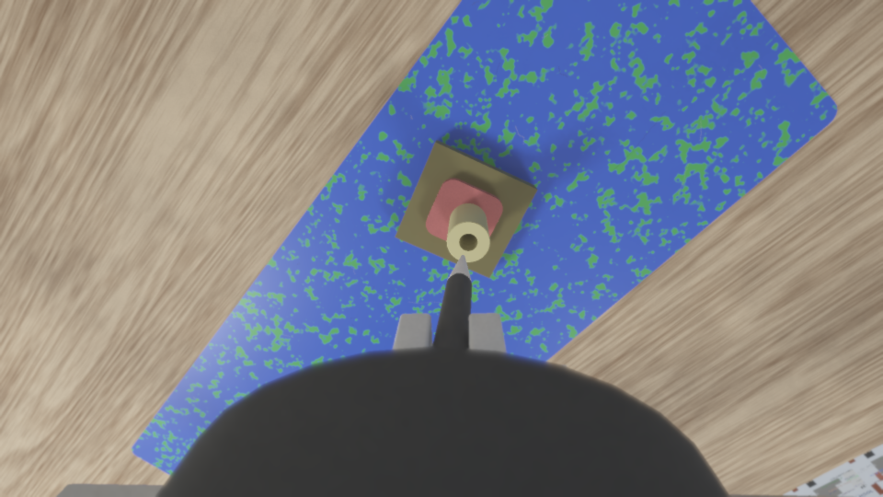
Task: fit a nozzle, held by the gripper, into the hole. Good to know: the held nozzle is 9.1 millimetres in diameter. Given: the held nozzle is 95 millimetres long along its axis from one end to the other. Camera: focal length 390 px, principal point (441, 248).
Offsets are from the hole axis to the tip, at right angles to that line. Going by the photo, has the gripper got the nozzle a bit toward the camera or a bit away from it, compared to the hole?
A bit toward the camera, 4.9 mm.
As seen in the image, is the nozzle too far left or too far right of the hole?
Too far left
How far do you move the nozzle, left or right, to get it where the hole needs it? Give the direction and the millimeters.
2.6 mm right
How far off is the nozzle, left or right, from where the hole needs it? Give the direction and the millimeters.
2.6 mm left
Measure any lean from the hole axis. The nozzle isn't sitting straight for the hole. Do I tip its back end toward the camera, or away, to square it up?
Away
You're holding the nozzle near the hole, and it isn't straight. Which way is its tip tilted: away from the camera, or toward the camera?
away
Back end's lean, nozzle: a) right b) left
b
